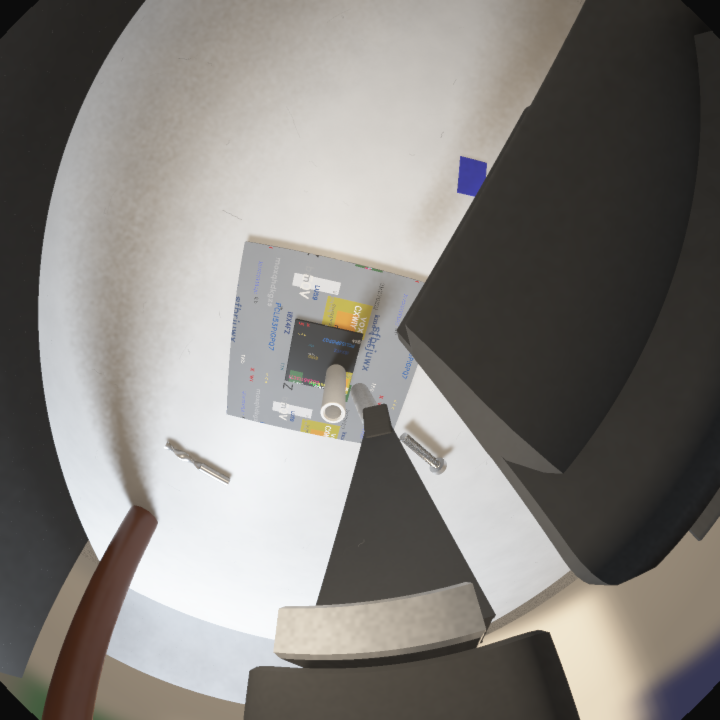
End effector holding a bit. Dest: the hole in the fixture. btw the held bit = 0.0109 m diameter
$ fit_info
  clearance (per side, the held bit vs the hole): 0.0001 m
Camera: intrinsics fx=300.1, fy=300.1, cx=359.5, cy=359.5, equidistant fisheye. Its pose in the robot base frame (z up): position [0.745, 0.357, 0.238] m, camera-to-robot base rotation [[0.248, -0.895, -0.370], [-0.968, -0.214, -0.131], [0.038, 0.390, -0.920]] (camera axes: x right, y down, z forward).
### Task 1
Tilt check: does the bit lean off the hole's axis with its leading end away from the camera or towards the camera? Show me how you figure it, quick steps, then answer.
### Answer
Leading end at [359, 391]
20 mm back along its center line: [365, 403]
If it were straight, that would be at [360, 409]
The difference has a component of 5.3 px towards the camera
At about 1.58 px/mm, that's 5.3 / 1.58 = 3.4 mm
Its tail end leans asin(3.4 / 20) = 10° that way, so its leading end points away from the camera
Answer: away
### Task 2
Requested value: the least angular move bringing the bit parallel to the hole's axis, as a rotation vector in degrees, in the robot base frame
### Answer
[-5, -11, 0]
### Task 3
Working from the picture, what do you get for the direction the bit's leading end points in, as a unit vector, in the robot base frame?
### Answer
[-0.19, 0.08, -0.98]
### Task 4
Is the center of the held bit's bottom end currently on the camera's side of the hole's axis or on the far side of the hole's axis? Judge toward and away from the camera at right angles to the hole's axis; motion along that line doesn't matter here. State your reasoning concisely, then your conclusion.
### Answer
Leading end at [359, 391], hole at [333, 413]
Gap along the axis ≈ 12.2 mm
Pushed straight in, it lands at [358, 381]
Its miss has a component of 31.6 px towards the camera
Scale that way ≈ 1.33 px/mm
Offset = 31.6 / 1.33 = 23.8 mm
Answer: camera's side
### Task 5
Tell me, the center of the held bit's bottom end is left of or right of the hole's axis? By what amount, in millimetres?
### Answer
right, 16.4 mm
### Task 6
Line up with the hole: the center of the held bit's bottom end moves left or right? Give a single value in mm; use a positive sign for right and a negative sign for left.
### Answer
-16.4
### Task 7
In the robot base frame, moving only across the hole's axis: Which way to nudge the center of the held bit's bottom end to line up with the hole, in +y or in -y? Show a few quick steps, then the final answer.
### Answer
Move right ≈ -16.4 mm, along [0.22, -0.98, 0.00]
Move away from the camera ≈ 23.9 mm, along [-0.98, -0.22, 0.00]
y: -16.4 × -0.98 + 23.9 × -0.22 = 10.8 mm
Answer: +y
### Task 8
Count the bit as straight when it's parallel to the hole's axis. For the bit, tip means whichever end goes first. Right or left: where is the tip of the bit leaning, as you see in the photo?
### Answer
left
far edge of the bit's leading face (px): [359, 397]
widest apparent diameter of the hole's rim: 17 px
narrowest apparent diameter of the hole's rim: 14 px
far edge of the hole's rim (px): [333, 419]
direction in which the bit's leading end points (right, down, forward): [-0.17, -0.23, 0.96]
